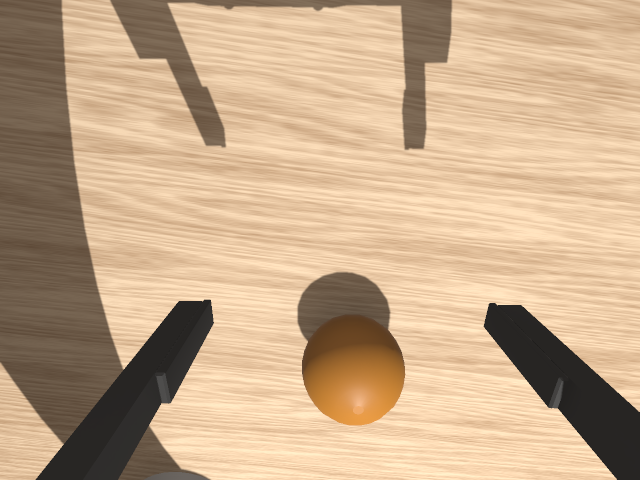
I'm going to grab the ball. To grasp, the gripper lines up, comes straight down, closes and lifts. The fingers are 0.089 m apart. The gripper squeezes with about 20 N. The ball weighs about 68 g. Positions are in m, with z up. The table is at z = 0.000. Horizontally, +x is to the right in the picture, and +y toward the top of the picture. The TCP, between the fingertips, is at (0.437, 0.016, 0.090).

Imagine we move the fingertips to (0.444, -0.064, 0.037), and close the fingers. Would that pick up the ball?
Yes.

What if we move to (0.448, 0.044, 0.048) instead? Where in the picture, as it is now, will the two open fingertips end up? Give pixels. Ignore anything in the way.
(262, 198) and (474, 200)

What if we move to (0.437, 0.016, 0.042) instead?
(245, 255) and (435, 257)
